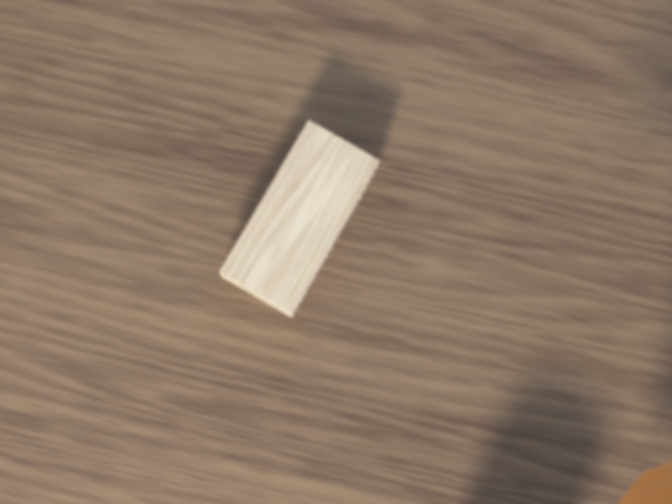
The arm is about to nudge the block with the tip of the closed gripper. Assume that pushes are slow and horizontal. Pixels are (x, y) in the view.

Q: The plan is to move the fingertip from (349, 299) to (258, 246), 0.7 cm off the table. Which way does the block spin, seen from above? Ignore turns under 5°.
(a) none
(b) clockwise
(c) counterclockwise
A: b
